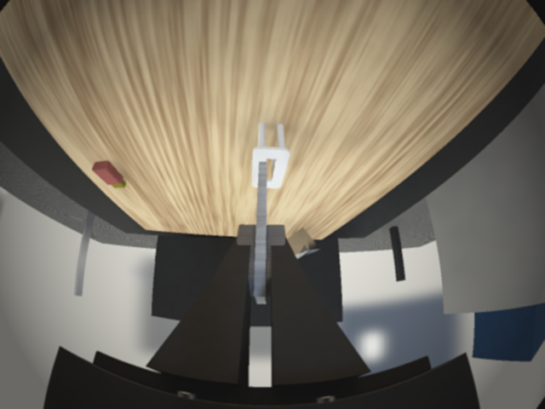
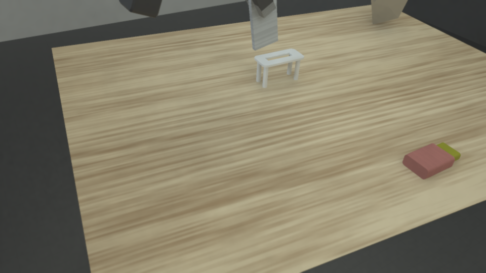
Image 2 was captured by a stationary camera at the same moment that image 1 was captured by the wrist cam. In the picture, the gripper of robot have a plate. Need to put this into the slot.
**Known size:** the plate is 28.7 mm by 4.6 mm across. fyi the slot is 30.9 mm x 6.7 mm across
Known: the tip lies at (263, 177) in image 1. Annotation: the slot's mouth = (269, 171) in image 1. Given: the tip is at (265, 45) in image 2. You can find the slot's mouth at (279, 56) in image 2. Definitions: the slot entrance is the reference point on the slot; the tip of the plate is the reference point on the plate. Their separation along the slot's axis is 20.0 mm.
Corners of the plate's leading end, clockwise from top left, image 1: (258, 161), (266, 161), (267, 192), (260, 192)
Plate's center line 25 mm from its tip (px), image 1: (262, 213)
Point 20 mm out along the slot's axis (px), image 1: (269, 194)
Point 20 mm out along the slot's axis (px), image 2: (280, 39)
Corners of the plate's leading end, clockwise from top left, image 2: (252, 49), (275, 39), (278, 40), (255, 50)
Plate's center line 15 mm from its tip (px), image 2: (264, 31)
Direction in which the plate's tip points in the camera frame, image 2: [0.09, 0.73, 0.67]
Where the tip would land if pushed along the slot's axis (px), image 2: (264, 62)
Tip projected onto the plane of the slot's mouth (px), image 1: (263, 152)

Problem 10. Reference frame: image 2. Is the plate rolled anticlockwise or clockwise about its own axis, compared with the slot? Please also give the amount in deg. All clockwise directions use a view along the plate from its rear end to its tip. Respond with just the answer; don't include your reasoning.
4.9° anticlockwise

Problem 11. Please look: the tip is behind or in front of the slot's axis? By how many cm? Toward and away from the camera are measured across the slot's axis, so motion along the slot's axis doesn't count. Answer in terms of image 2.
1.7 cm in front

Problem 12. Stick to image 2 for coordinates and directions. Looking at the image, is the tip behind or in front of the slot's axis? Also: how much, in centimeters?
1.7 cm in front

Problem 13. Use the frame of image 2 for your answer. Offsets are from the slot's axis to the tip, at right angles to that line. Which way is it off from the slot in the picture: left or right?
Left

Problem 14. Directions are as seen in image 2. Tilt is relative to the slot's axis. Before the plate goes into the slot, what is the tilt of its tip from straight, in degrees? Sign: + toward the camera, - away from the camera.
-6.0°

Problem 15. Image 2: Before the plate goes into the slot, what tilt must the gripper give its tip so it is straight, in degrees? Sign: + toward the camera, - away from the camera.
+6.0°

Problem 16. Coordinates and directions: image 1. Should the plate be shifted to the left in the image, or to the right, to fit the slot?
It should be shifted to the right.

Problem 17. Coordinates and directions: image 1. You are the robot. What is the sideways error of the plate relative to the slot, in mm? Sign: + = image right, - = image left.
-4 mm

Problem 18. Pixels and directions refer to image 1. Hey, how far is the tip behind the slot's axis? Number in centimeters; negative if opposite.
-2.3

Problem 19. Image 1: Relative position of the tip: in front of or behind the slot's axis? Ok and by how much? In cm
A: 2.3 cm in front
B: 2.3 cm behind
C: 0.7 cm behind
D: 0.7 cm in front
A
